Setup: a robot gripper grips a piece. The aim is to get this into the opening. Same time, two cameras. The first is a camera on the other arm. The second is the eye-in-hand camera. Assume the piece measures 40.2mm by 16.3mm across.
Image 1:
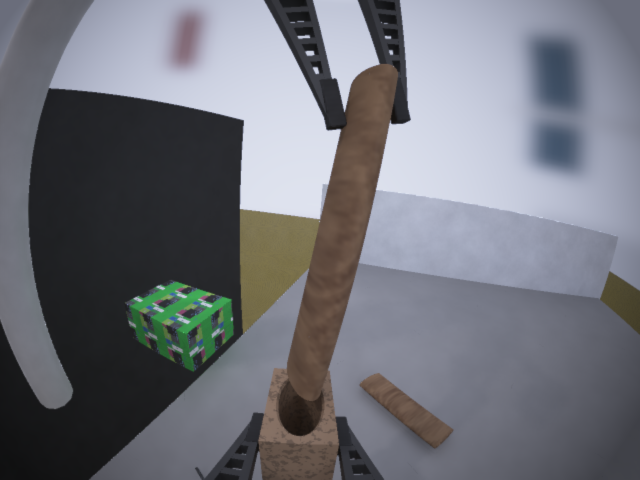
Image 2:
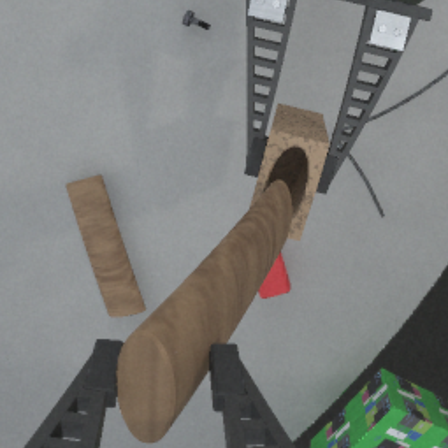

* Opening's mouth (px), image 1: [300, 401]
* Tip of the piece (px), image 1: [303, 375]
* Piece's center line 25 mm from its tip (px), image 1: [314, 333]
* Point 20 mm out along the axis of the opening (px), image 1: [302, 365]
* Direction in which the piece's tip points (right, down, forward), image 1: [-0.22, 0.97, 0.11]
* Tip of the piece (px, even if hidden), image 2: [276, 217]
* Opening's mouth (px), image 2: [286, 187]
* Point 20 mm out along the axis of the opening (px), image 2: [284, 202]
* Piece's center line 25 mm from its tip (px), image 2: [264, 235]
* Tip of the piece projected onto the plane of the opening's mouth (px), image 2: [276, 214]
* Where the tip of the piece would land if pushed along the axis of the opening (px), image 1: [302, 382]
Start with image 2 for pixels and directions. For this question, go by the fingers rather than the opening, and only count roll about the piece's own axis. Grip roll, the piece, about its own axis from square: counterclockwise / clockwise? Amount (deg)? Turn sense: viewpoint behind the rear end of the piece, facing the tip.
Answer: 0.8° clockwise
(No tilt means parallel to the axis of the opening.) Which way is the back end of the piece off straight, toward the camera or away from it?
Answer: Toward the camera, by 2.5°.
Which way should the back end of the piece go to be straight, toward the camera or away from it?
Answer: Away from the camera, by 2.5°.
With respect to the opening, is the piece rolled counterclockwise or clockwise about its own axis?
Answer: Counterclockwise
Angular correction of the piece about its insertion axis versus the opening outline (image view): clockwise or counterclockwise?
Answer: clockwise
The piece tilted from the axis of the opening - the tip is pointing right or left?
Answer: Right
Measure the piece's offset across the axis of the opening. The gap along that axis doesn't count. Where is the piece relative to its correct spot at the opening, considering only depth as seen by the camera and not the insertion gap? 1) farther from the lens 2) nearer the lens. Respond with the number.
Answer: 1
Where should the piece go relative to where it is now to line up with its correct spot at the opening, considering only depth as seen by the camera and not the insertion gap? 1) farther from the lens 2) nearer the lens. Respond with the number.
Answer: 2
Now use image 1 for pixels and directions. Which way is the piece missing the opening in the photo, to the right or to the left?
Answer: It's missing it to the right.
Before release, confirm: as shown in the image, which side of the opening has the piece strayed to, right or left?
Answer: Right
